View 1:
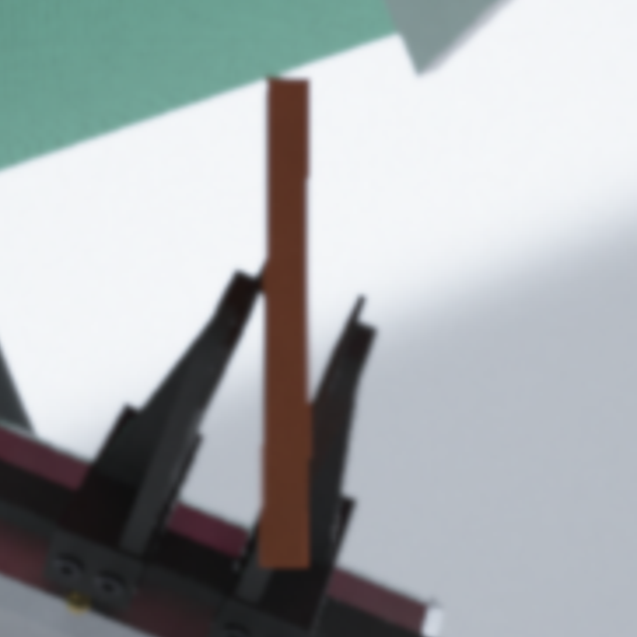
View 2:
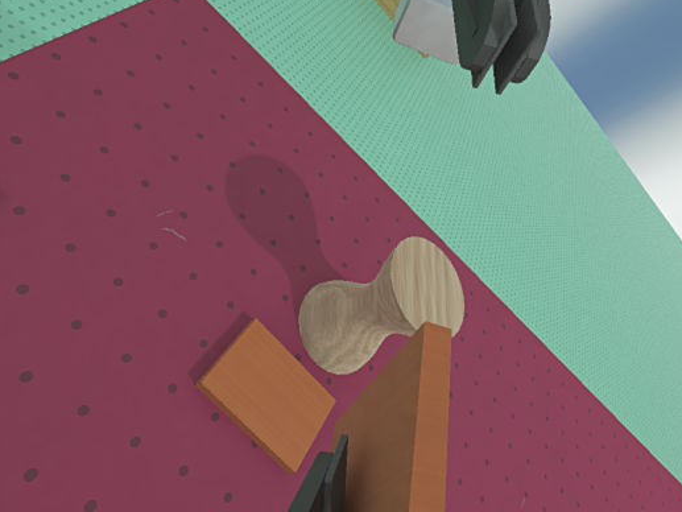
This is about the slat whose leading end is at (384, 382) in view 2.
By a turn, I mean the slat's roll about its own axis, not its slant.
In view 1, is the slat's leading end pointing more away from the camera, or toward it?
toward
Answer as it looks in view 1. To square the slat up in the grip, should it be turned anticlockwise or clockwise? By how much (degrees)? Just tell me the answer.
23° clockwise
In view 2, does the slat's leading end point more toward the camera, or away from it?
away
